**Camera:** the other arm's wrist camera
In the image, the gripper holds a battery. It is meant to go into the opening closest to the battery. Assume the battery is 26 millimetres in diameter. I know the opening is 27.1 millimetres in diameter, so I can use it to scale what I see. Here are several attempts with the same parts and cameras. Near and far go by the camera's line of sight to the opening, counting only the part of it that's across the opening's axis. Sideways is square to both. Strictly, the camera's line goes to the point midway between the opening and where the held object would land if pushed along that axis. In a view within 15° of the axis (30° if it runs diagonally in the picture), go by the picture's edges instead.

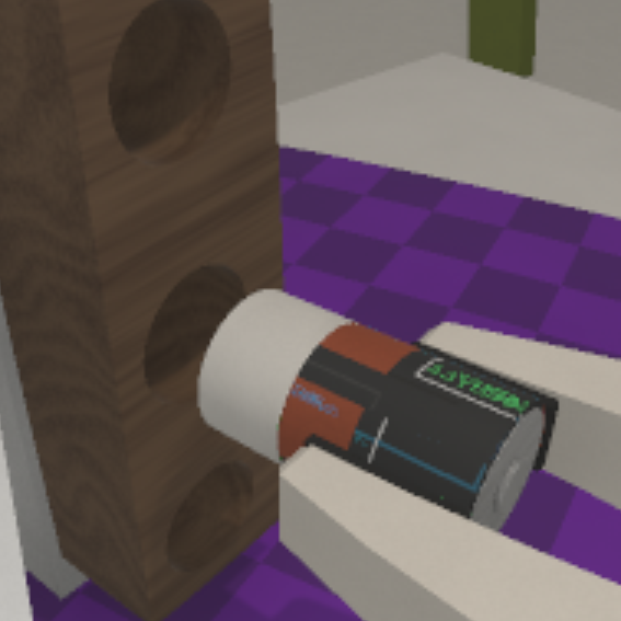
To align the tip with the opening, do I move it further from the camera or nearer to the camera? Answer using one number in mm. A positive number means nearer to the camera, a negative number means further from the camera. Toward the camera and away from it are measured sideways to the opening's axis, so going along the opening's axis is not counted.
0.0

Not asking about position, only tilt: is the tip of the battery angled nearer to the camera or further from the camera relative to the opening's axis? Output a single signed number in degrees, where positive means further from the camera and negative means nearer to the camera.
0

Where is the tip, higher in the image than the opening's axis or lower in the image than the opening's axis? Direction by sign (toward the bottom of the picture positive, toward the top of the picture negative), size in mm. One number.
0.0
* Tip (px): [248, 359]
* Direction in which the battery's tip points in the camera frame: [-0.65, -0.29, 0.70]

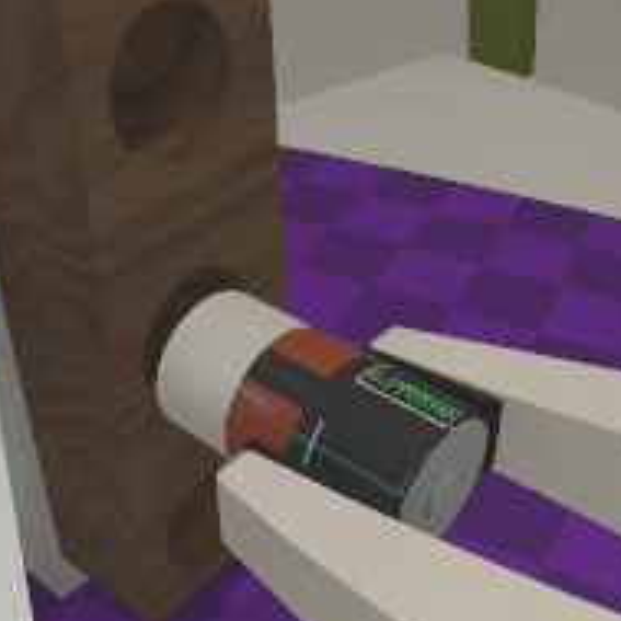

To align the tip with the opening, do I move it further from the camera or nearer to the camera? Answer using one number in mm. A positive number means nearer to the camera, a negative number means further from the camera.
1.1

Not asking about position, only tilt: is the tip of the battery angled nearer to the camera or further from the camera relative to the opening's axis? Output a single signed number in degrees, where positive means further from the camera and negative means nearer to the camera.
3

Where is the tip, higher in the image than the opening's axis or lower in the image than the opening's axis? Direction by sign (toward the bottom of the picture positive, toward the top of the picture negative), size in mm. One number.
2.7
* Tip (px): [210, 358]
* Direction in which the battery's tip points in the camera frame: [-0.60, -0.32, 0.74]
